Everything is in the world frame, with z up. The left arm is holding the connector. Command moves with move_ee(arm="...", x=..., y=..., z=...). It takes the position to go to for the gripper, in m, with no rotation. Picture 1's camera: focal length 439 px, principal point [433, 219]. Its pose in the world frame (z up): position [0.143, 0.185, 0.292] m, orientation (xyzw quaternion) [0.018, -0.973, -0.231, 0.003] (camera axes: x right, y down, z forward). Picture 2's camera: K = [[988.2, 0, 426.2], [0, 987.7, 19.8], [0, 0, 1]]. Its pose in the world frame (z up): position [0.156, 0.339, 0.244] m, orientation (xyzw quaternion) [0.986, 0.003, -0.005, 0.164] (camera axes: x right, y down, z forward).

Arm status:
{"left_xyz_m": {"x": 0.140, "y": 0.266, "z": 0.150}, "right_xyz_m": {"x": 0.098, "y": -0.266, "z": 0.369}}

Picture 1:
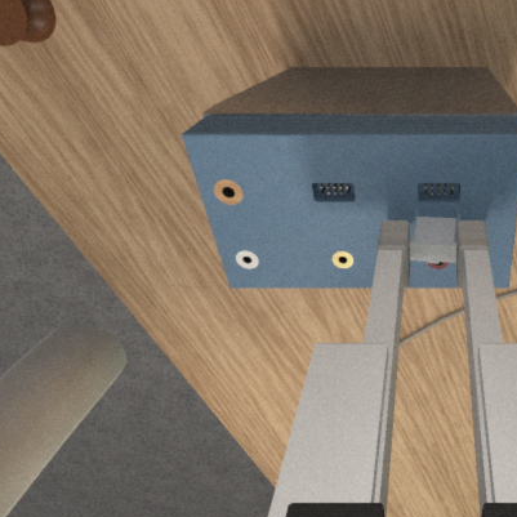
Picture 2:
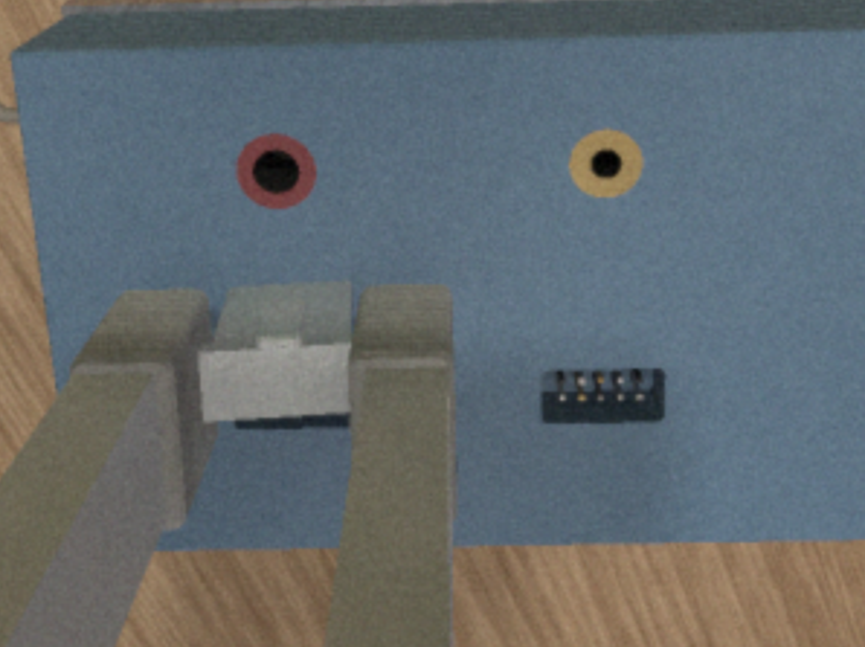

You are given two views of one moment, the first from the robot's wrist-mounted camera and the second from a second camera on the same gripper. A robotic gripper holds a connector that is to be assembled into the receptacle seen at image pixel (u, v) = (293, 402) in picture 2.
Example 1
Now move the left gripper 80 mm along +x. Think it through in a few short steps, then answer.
Now at {"x": 0.140, "y": 0.266, "z": 0.150}
Move by {"x": 0.080, "y": 0.000, "z": 0.000}
x: 0.140 + 0.080 = 0.220
y: 0.266 + 0.000 = 0.266
z: 0.150 + 0.000 = 0.150
=> move_ee(arm="left", x=0.220, y=0.266, z=0.150)
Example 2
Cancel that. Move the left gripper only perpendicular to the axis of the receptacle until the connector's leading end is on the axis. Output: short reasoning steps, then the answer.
Now at {"x": 0.140, "y": 0.266, "z": 0.150}
Move by {"x": 0.000, "y": -0.014, "z": 0.001}
x: 0.140 + 0.000 = 0.140
y: 0.266 - 0.014 = 0.252
z: 0.150 + 0.001 = 0.151
=> move_ee(arm="left", x=0.140, y=0.252, z=0.151)
